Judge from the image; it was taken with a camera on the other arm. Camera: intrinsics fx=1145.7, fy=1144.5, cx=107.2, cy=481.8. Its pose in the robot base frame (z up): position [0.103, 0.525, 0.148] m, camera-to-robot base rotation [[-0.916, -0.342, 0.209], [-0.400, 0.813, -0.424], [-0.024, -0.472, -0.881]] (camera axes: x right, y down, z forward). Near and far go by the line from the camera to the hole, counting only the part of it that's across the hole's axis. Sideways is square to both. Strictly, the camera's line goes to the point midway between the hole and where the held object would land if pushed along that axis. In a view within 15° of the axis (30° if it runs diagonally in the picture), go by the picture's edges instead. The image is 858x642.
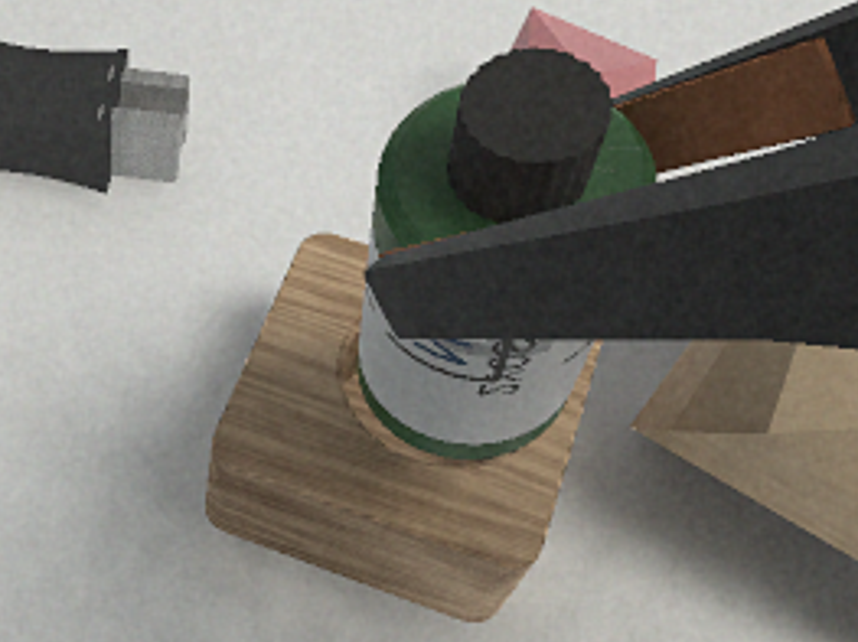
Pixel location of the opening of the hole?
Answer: (443,375)
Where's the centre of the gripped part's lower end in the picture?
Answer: (461,371)
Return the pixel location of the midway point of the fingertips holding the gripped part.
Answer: (492,220)
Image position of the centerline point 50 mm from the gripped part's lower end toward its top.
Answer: (513,182)
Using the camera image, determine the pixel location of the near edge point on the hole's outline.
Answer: (409,452)
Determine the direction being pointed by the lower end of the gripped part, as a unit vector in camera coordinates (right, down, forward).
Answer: [0.15, 0.40, 0.91]
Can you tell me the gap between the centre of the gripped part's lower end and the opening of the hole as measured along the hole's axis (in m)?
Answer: 0.0188 m
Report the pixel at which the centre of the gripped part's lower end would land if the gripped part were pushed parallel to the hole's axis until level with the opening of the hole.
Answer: (435,429)
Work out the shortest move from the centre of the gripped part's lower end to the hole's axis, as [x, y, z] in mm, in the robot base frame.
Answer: [1.9, -11.8, 0.0]
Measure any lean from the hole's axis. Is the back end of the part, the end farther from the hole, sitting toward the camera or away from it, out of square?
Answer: Toward the camera
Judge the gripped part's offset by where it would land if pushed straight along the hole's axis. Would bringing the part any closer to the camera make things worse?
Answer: Yes
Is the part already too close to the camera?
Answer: Yes
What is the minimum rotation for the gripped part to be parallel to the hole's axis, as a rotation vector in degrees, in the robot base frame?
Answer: [7, -5, 0]
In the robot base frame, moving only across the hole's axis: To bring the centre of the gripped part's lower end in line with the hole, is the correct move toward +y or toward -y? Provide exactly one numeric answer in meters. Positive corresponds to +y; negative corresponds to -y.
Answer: -0.0118
